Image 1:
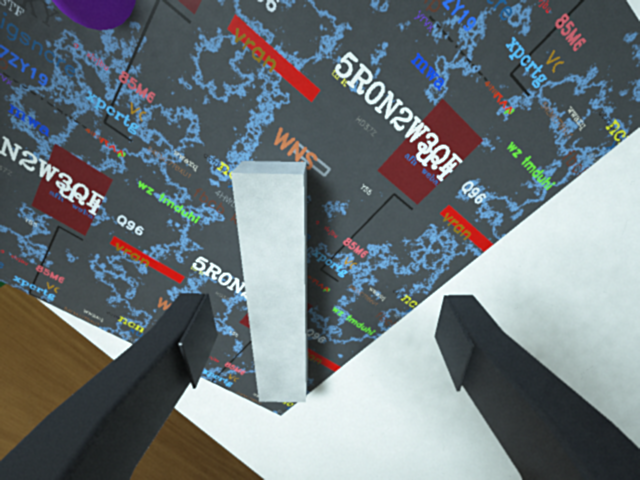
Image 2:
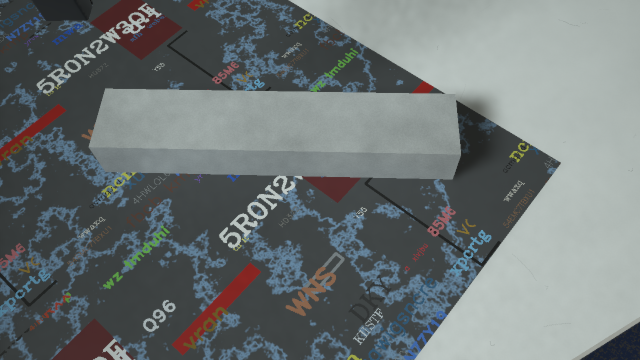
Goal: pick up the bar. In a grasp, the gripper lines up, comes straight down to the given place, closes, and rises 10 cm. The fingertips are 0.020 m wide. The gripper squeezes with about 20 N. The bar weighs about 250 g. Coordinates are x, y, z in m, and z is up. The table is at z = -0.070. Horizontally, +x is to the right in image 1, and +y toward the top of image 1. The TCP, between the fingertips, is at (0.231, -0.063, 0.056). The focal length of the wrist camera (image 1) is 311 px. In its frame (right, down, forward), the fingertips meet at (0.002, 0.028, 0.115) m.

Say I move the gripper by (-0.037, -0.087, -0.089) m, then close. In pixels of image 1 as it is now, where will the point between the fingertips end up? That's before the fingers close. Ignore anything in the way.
(276, 320)

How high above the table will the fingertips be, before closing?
0.036 m

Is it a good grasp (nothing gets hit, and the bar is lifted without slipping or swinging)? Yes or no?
No
